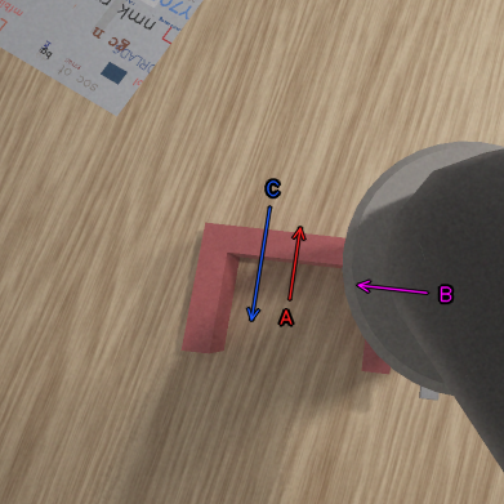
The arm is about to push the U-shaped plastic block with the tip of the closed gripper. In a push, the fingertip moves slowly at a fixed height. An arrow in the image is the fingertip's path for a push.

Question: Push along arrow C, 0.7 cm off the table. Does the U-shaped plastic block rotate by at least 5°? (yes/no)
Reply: yes
